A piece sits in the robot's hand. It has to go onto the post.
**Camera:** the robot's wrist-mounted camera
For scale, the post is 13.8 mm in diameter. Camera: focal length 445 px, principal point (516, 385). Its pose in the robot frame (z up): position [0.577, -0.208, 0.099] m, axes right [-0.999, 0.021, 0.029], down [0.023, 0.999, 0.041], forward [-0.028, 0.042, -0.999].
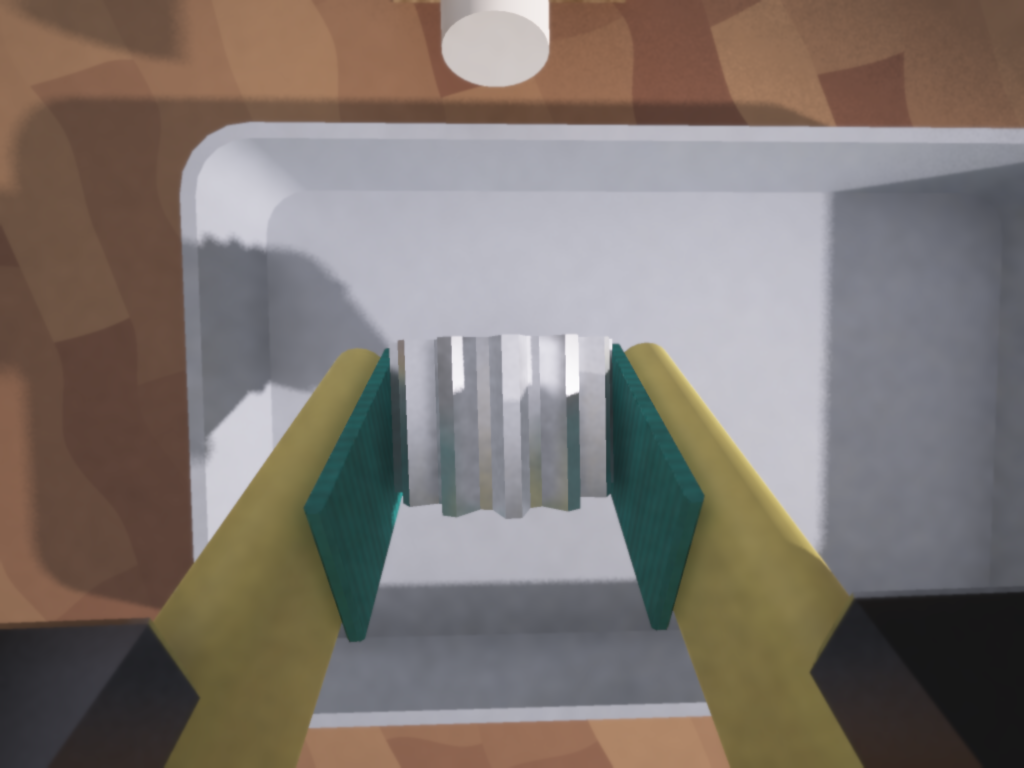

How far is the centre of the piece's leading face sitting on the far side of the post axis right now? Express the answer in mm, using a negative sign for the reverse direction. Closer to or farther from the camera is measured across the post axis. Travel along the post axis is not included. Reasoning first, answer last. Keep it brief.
Leading end at (501, 341), post at (495, 53)
Gap along the axis ≈ 37.1 mm
Pushed straight on, it lands at (495, 74)
Its miss has a component of 21.6 px to the far side
Scale that way ≈ 5.06 px/mm
Offset = 21.6 / 5.06 = 4.3 mm
=> +4.3

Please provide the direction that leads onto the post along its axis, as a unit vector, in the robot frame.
[0.00, -1.00, 0.00]

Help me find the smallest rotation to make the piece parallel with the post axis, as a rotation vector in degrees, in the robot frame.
[0, 0, 0]

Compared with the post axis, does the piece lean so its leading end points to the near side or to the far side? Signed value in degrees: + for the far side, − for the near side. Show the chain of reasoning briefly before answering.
Leading end at (501, 341)
20 mm back along its center line: (505, 480)
If it were straight, that would be at (505, 480)
The difference has a component of 0.2 px to the far side
At about 1.75 px/mm, that's 0.2 / 1.75 = 0.1 mm
Its rear end leans asin(0.1 / 20) = 0° that way
=> 0

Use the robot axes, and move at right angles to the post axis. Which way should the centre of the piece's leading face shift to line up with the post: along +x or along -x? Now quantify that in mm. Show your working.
Move right ≈ 0.1 mm, along [-1.00, 0.00, 0.00]
Move to the far side ≈ -4.3 mm, along [0.00, 0.00, -1.00]
x: 0.1 × -1.0 + -4.3 × 0.0 = -0.1 mm
=> -x, 0.1 mm

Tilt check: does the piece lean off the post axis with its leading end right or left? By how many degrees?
0°
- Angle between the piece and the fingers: 63°
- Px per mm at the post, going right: 7.7
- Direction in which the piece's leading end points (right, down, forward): [-0.02, -1.00, -0.05]
